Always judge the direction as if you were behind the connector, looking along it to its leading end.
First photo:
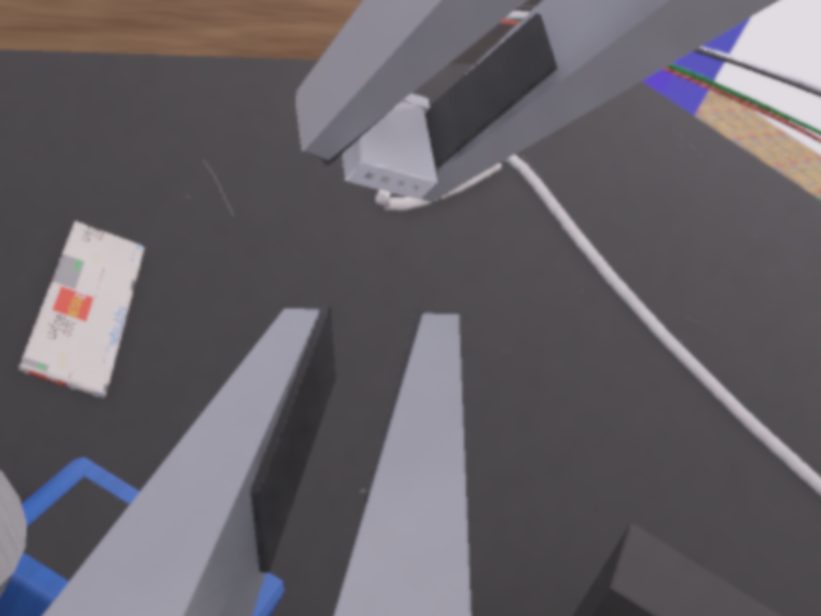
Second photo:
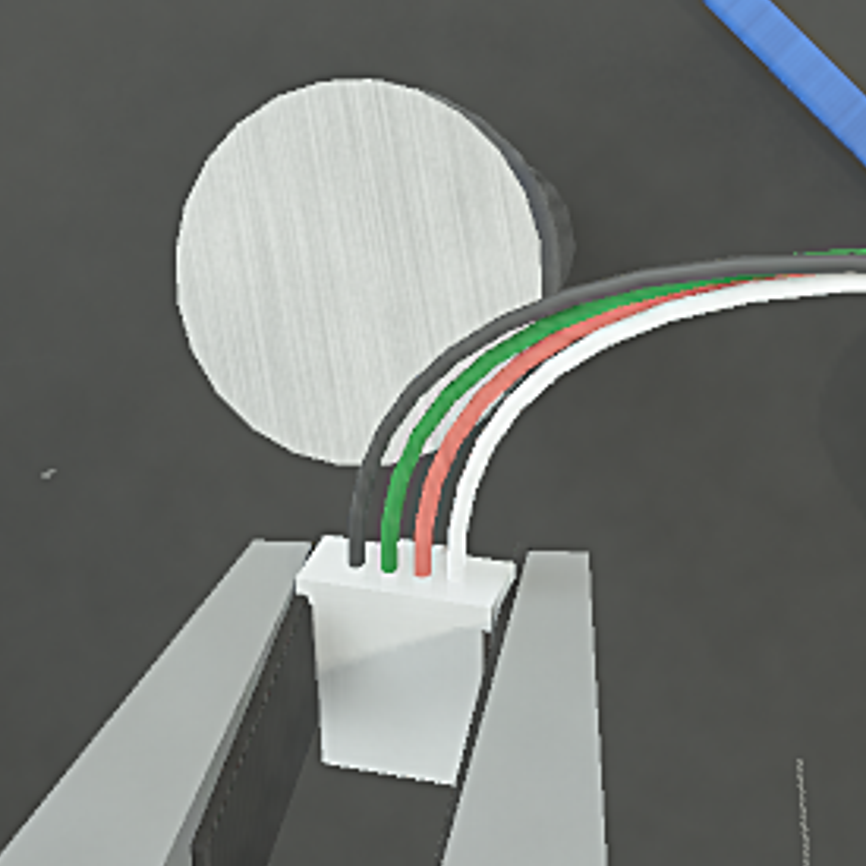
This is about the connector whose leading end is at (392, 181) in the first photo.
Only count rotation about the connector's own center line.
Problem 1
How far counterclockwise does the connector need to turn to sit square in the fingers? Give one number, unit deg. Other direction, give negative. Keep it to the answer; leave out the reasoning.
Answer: 9
